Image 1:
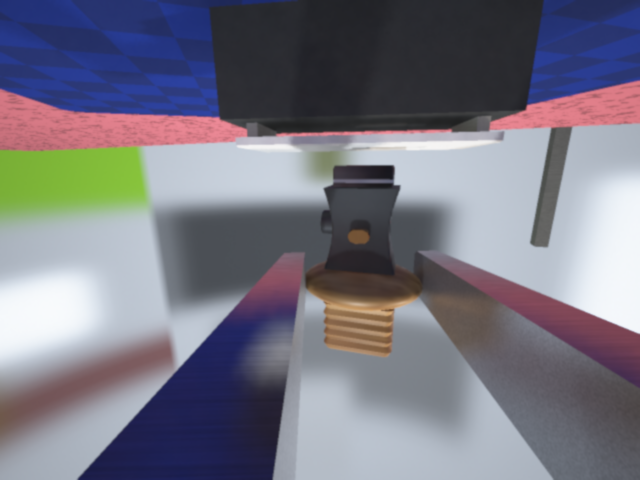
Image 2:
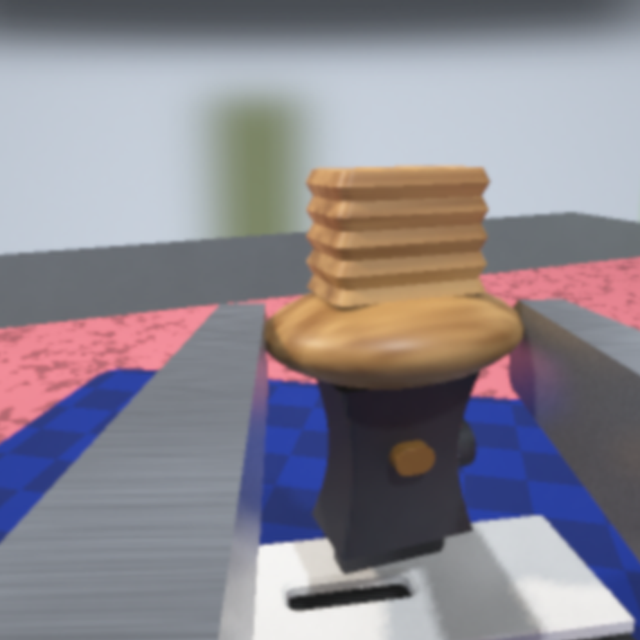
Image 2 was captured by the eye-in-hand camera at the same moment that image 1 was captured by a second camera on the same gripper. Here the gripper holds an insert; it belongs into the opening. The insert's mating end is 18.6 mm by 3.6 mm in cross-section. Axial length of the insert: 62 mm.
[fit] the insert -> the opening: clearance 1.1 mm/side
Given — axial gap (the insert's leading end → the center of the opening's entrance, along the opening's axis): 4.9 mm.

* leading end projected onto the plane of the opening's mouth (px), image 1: (364, 148)
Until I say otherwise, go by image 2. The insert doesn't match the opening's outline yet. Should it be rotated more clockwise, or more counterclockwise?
It should be rotated more clockwise.
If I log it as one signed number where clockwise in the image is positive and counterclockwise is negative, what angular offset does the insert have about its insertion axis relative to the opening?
-9°
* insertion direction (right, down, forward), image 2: [0.01, 0.97, 0.24]
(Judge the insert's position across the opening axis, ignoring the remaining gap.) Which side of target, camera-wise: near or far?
Far.
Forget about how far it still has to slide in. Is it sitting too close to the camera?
No
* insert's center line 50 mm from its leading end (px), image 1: (359, 311)
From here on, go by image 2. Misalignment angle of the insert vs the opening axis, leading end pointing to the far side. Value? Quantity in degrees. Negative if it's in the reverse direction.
-1
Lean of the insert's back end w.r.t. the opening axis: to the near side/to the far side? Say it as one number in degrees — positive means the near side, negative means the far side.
-1
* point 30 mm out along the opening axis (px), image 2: (351, 418)
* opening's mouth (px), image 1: (386, 147)
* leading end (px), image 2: (390, 556)
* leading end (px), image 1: (363, 165)
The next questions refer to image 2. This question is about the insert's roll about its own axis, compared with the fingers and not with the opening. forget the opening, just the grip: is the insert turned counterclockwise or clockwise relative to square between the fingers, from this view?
counterclockwise
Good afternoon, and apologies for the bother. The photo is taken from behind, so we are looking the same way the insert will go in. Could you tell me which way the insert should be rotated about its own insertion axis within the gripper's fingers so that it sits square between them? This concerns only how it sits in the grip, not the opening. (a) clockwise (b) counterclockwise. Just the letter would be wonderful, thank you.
a
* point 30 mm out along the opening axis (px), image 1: (382, 245)
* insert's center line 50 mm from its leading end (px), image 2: (394, 253)
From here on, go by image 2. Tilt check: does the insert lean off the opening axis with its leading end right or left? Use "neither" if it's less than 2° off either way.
neither
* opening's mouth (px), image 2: (350, 588)
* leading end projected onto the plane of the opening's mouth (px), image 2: (389, 582)
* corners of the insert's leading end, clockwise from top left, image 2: (335, 561), (433, 539), (443, 551), (343, 575)
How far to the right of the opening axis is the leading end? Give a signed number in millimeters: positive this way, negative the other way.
6
